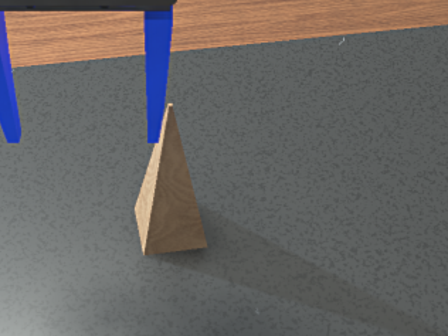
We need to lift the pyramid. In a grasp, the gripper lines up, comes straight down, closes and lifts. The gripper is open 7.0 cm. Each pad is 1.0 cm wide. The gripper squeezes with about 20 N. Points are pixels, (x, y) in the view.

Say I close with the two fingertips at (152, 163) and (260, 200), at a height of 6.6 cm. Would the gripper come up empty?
Yes.
